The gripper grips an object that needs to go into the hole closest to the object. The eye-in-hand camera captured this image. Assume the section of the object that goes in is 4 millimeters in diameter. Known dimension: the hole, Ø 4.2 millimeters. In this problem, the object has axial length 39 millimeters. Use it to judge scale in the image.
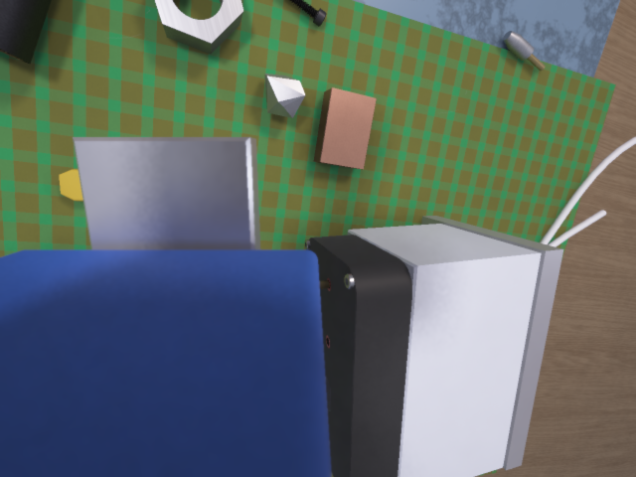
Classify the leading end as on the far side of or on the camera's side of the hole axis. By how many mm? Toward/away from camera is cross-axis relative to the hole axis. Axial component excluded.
camera's side, 0.7 mm

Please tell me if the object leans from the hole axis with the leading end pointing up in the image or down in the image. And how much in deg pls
Can't tell exactly from this view: probably between 10 deg up and 21 deg down. A closer look or another angle would help.

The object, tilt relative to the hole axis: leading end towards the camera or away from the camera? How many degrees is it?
Unclear from this view: probably between 25 deg towards and 5 deg away. I'd look again from closer, or from another side.

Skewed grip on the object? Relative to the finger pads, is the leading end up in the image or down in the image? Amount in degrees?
Can't tell exactly from this view: somewhere between 33 deg up and 5 deg down. I'd look again from closer, or from another side.
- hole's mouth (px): x=328, y=284
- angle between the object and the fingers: 73 deg
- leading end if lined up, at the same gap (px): x=328, y=284
